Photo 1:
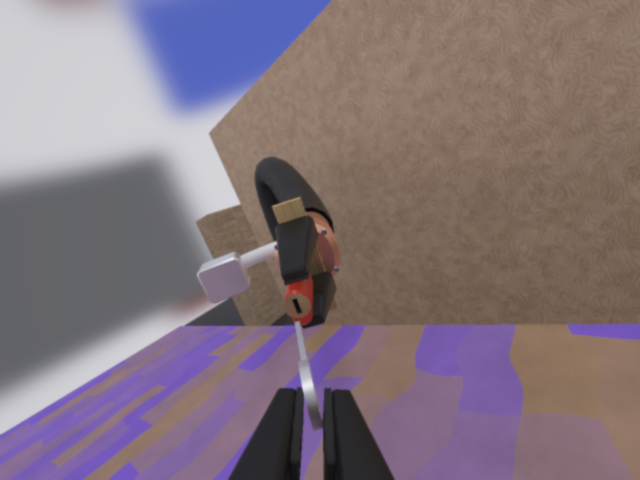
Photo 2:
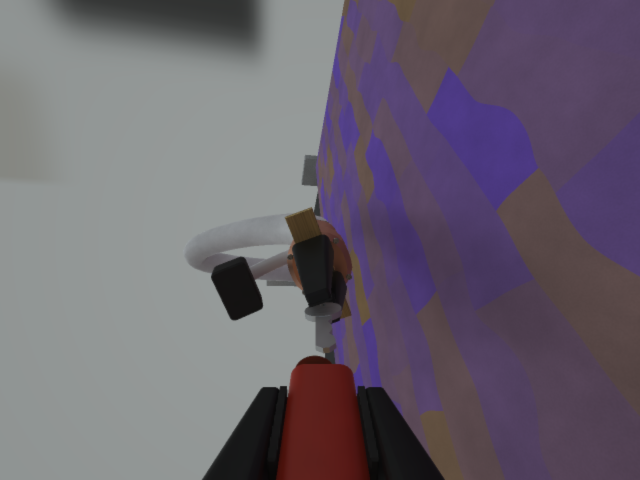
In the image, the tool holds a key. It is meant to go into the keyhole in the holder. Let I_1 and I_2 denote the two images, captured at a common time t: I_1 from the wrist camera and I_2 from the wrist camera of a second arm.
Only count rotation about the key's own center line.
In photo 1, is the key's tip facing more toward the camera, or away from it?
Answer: away
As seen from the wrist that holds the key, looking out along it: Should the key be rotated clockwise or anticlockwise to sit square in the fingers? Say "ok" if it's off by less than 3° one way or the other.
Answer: clockwise
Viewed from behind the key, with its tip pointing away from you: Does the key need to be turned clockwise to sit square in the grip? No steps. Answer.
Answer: yes
